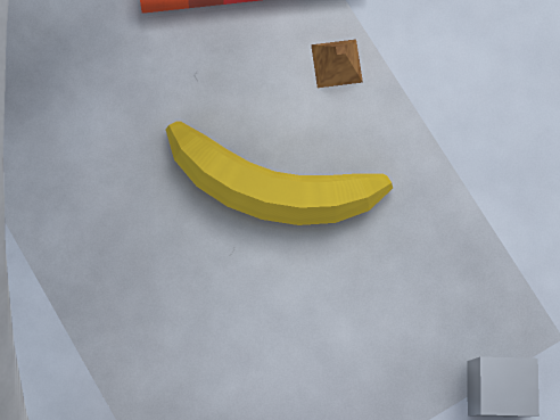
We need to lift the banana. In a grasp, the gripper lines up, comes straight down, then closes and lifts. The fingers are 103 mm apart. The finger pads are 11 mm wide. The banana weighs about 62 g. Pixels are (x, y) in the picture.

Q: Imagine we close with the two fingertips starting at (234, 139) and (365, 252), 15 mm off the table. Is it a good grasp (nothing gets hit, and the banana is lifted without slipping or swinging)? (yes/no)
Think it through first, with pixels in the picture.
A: Way in: clear.
The fingers overlap it by 11 mm from their tips.
They meet a corner or a slope.
That's too steep for friction to hold.
Answer: no
